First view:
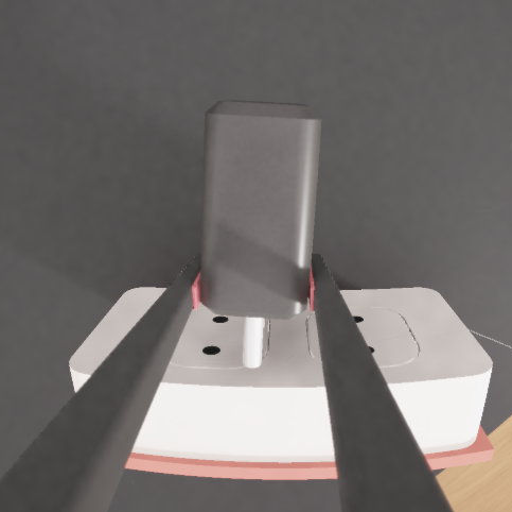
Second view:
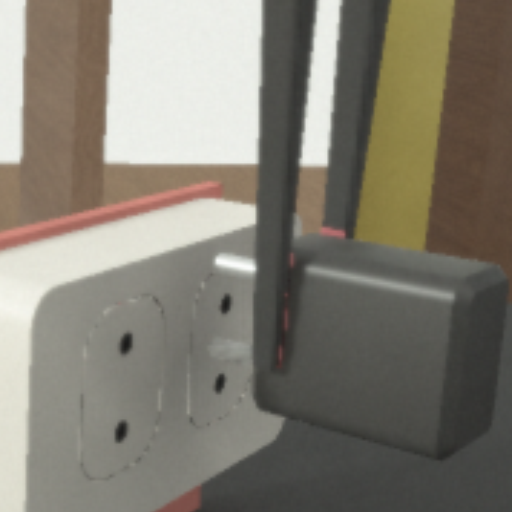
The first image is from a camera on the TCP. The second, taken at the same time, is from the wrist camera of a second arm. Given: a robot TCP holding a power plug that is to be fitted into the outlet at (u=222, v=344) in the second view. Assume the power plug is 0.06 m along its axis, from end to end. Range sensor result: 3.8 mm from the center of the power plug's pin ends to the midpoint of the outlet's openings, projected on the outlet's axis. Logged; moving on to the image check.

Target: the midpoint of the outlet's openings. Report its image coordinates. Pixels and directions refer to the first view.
x=216, y=334
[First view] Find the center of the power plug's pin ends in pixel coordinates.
x=254, y=344
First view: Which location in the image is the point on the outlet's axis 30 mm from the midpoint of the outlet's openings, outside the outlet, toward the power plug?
x=211, y=233
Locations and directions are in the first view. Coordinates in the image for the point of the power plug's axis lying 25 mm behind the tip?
x=258, y=253
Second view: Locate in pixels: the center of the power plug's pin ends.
x=215, y=305
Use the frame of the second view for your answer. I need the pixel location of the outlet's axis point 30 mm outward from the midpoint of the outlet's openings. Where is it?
x=344, y=373
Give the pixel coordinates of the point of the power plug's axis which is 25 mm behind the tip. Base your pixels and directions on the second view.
x=317, y=328
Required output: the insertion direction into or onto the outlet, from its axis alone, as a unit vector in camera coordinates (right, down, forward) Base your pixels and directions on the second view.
[-0.80, -0.20, 0.56]
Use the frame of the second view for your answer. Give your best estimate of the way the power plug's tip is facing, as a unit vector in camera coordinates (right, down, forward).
[-0.77, -0.20, 0.61]
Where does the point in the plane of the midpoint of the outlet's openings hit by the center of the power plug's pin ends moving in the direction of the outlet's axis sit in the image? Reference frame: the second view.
x=200, y=301
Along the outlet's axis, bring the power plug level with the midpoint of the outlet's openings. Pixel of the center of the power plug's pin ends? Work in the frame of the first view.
x=254, y=357
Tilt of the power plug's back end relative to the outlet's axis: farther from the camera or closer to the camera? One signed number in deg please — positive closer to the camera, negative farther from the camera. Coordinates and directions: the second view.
3.6
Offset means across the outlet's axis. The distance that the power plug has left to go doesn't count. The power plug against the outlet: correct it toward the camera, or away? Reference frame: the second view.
away
